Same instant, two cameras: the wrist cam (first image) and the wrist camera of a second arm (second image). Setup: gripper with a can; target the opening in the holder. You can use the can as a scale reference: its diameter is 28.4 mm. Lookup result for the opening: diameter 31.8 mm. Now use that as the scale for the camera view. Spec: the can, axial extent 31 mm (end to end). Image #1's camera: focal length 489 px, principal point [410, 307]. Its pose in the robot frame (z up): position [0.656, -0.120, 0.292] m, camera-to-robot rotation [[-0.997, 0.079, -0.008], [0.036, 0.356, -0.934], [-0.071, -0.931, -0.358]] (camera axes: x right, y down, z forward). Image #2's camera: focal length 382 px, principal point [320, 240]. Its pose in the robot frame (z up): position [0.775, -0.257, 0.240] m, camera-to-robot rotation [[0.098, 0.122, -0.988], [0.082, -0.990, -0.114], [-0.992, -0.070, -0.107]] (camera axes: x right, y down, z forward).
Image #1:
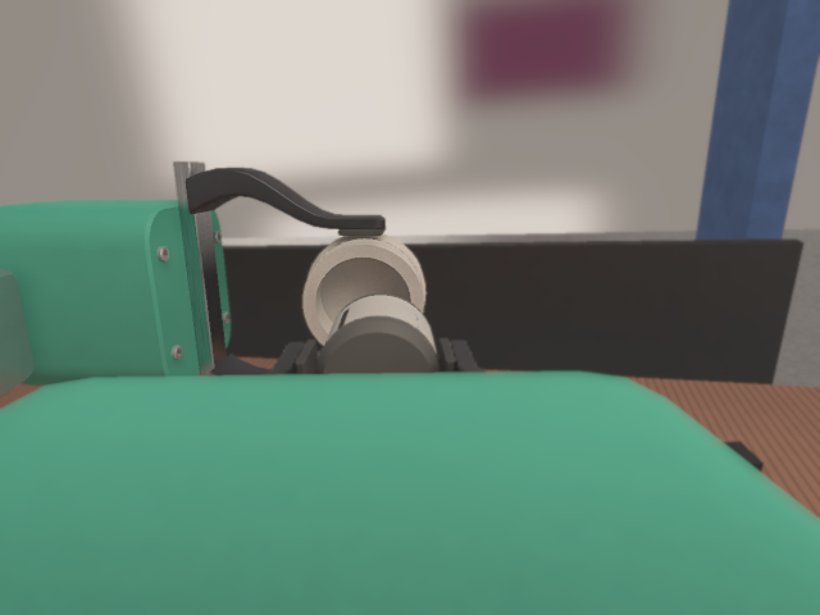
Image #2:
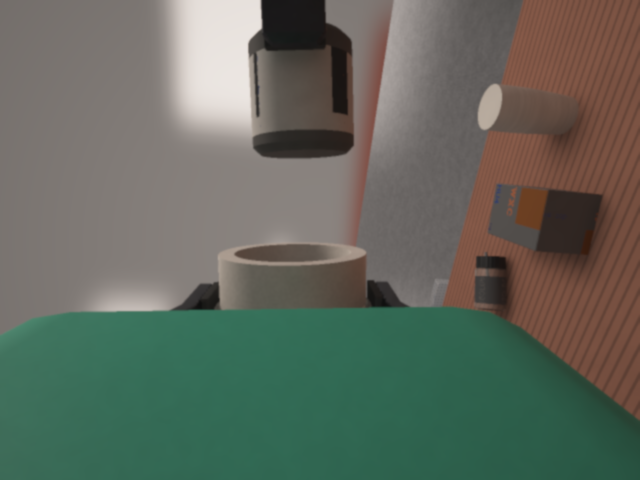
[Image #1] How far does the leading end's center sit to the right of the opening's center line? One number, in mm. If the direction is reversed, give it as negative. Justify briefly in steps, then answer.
Leading end at [381, 340], opening at [363, 304]
Gap along the axis ≈ 26.9 mm
Pushed straight in, it lands at [383, 313]
Its miss has a component of 21.1 px to the right
Scale that way ≈ 3.01 px/mm
Offset = 21.1 / 3.01 = 7.0 mm
So: 7.0

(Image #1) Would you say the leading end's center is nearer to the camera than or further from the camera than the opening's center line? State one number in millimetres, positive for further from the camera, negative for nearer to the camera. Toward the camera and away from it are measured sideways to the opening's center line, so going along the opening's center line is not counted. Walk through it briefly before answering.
Image #1: leading end at [381, 340], opening at [363, 304]
Image #2: leading end at [303, 154], opening at [293, 251]
Let g be the gap along the axis, d the offset away from image #1's camera, and s the offset to the right in image #1
s ≈ 7.0 mm
In image #1 it looks 8.8 mm out along the axis: 0.27 g + 0.96 d - 0.08 s = 8.8
In image #2 it looks 27.6 mm out along the axis: 0.99 g - 0.03 d + 0.15 s = 27.6
Solving: g = 26.9 mm, d = 2.2 mm
So: 2.2

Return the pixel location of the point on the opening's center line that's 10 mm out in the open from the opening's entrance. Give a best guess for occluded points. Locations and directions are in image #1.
[361, 313]

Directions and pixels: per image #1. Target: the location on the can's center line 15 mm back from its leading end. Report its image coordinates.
[379, 359]

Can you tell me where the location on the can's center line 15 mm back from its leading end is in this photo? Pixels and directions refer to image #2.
[302, 99]

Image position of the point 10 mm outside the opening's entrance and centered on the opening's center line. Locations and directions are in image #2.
[292, 215]

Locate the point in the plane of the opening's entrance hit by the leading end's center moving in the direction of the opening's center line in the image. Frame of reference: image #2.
[305, 248]
